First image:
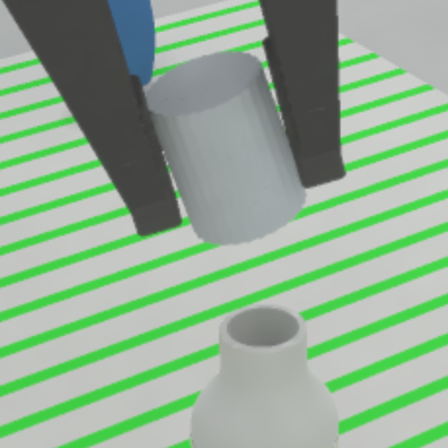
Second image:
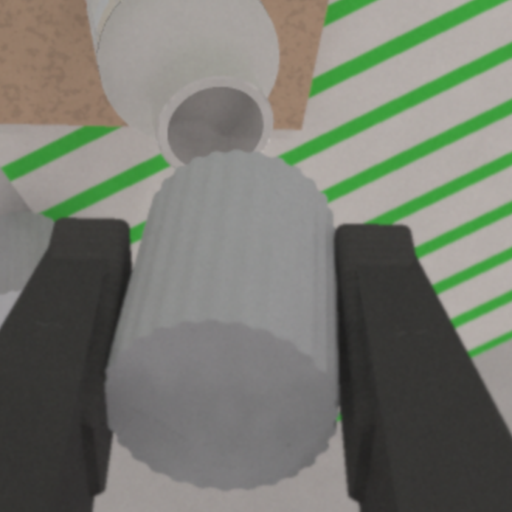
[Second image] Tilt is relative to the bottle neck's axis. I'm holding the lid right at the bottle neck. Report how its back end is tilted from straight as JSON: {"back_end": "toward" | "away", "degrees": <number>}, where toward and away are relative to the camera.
{"back_end": "toward", "degrees": 6}
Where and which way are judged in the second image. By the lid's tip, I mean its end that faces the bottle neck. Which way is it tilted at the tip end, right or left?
right
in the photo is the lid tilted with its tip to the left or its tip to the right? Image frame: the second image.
right
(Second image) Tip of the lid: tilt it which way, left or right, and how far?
16° to the left
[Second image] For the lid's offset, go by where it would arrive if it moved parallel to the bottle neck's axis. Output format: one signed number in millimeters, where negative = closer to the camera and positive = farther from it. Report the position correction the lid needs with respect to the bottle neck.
2.1
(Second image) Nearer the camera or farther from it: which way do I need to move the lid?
Farther from it.
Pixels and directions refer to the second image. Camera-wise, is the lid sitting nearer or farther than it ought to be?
nearer
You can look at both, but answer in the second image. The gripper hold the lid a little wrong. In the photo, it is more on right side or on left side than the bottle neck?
Left side
